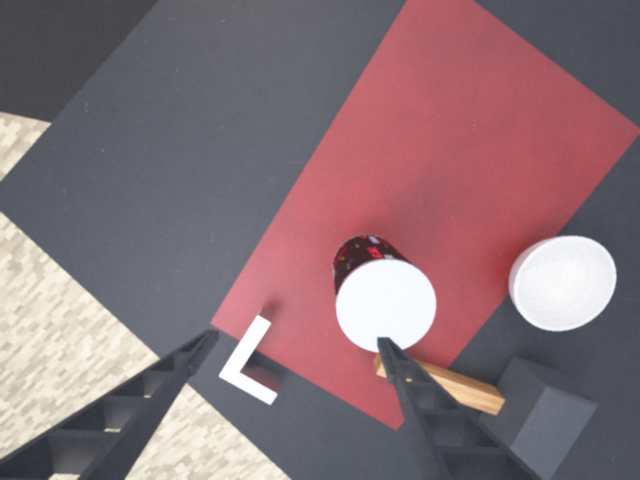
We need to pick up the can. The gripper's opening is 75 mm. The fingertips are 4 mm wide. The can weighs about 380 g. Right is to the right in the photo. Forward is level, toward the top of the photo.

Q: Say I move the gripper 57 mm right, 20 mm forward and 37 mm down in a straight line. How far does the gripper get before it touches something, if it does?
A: All the way
